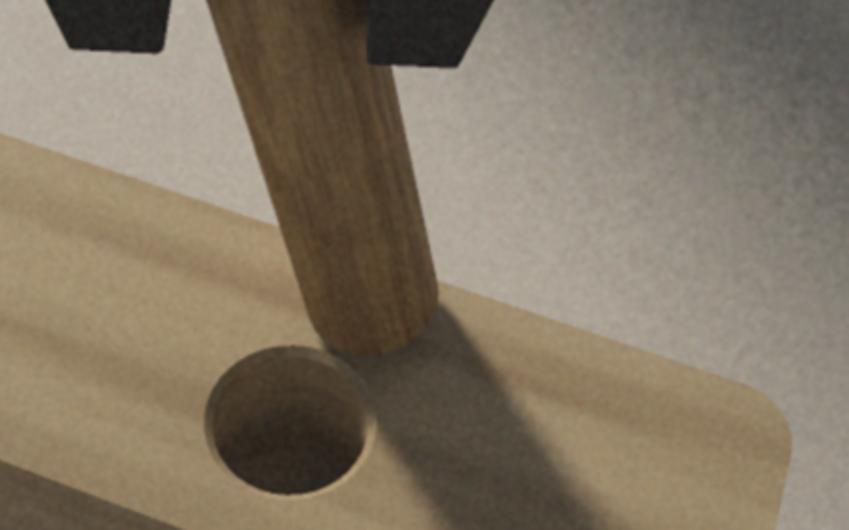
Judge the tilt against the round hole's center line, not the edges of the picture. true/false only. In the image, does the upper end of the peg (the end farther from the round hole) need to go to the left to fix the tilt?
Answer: false
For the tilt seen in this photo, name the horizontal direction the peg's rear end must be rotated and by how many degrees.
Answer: Right, 12°
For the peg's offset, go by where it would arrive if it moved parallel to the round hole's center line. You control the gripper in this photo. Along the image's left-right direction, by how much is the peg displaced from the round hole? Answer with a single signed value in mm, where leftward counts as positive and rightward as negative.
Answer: -7.1 mm
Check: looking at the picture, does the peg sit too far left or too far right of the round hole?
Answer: Too far right
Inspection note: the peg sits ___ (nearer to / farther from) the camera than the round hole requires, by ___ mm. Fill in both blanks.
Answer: Farther from, 12.5 mm
